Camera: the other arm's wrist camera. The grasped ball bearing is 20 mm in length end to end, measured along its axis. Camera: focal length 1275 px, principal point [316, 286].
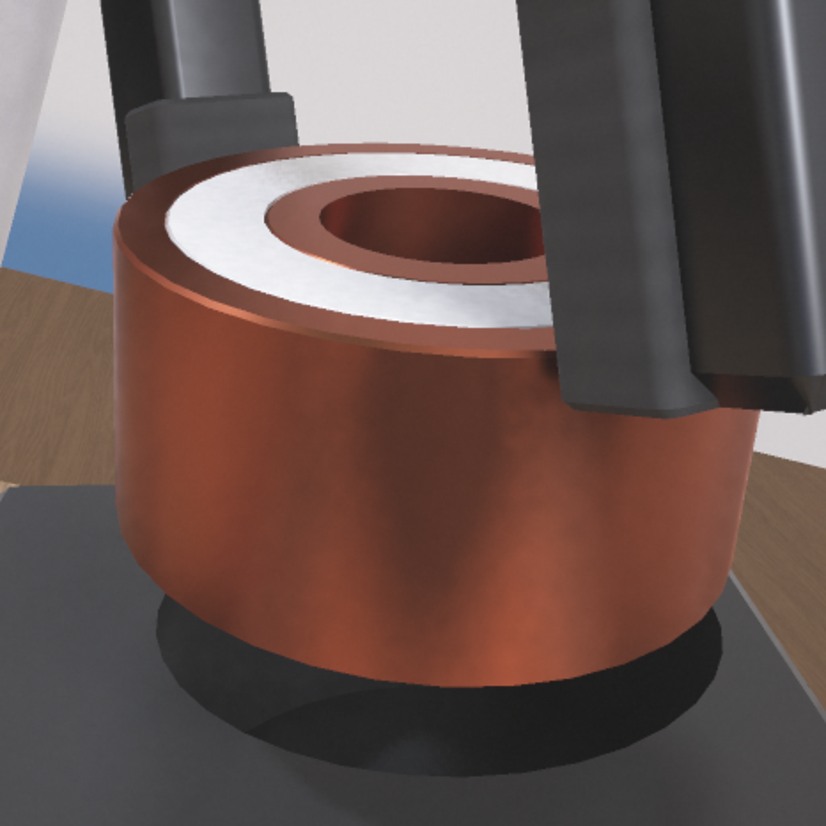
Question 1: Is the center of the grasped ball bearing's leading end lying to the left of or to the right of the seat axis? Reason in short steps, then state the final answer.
Leading end at [420, 493], seat at [433, 606]
Gap along the axis ≈ 11.9 mm
Pushed straight in, it lands at [420, 647]
Its miss has a component of 13.6 px to the left
Scale that way ≈ 13.57 px/mm
Offset = 13.6 / 13.57 = 1.0 mm
Final answer: Left
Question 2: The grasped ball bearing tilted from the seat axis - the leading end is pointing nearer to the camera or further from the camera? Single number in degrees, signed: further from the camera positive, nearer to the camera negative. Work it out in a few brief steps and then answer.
If it were straight, the grasped ball bearing would be seen about 67° from end-on
It's seen about 61° from end-on
Its back end leans 67 - 61 = 6° nearer to the camera, so its leading end points further from the camera
Final answer: 6
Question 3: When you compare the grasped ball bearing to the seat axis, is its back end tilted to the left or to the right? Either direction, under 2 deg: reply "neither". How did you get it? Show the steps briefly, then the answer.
Leading end at [420, 493]
10 mm back along its center line: [431, 361]
If it were straight, that would be at [420, 355]
The difference has a component of 11.0 px to the right
At about 14.95 px/mm, that's 11.0 / 14.95 = 0.7 mm
Its back end leans asin(0.7 / 10) = 4° that way, so its leading end points to the left
Final answer: Right
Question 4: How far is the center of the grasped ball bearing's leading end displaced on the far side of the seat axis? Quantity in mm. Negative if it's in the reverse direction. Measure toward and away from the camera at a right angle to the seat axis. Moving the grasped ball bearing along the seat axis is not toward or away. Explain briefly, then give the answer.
Leading end at [420, 493], seat at [433, 606]
Gap along the axis ≈ 11.9 mm
Pushed straight in, it lands at [420, 647]
Its miss has a component of 41.0 px nearer to the camera
Scale that way ≈ 6.79 px/mm
Offset = 41.0 / 6.79 = 6.0 mm
Final answer: -6.0
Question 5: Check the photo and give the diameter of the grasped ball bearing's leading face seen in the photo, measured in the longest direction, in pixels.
617 px
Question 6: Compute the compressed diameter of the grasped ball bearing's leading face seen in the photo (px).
311 px
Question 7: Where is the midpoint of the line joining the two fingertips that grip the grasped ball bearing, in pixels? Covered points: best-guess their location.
[411, 371]
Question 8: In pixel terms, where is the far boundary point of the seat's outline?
[432, 495]
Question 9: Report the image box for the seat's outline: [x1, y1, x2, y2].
[156, 495, 720, 775]
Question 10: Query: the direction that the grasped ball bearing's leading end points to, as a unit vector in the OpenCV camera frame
[-0.05, 0.94, 0.35]
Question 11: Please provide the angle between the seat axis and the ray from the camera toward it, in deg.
62 deg
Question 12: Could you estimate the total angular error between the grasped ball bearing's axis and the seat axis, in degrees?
7 deg
